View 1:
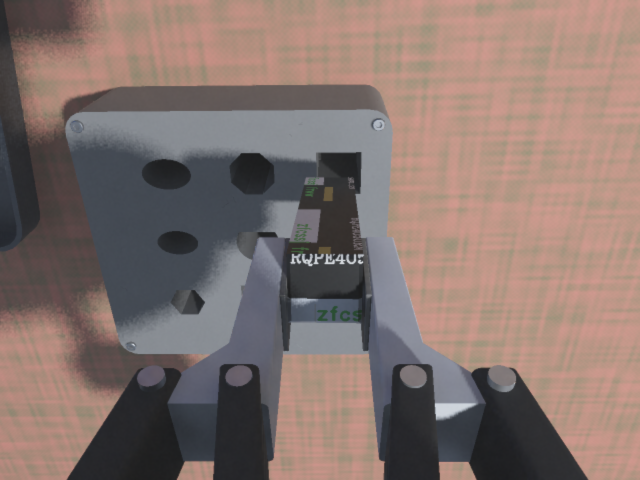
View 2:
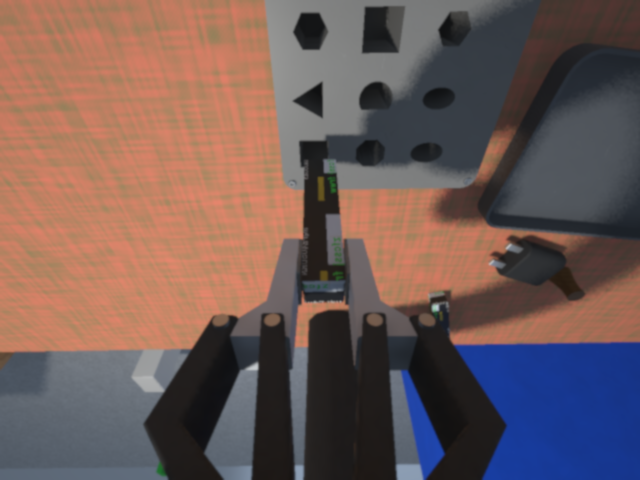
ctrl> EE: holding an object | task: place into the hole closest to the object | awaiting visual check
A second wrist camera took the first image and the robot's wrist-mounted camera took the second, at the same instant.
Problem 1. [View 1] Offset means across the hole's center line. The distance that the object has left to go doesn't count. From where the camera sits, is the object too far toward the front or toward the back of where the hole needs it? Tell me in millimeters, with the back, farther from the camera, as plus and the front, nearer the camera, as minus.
+0.8 mm
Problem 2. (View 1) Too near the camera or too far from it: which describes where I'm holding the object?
Too far from it.
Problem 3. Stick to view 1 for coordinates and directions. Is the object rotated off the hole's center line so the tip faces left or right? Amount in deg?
1° right
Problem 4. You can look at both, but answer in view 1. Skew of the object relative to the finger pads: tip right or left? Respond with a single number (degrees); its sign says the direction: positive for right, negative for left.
+1
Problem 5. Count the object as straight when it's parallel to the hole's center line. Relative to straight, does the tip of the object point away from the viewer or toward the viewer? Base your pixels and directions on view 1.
away
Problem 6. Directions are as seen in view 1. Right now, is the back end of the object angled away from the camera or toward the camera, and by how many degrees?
Toward the camera, 10 degrees
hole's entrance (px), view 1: (338, 173)
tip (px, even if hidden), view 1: (329, 199)
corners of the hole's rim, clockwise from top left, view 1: (316, 152), (361, 152), (360, 193), (316, 194)
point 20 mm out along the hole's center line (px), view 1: (339, 194)
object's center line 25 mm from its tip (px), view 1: (328, 220)
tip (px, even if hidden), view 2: (320, 171)
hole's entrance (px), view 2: (314, 154)
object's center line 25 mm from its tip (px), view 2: (321, 202)
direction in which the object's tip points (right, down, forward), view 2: [-0.02, -0.78, 0.63]
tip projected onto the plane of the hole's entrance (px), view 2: (319, 153)
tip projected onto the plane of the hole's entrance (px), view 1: (329, 175)
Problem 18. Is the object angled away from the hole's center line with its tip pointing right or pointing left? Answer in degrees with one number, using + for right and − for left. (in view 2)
-1
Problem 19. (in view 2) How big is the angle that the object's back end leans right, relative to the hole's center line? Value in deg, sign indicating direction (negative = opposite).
+1
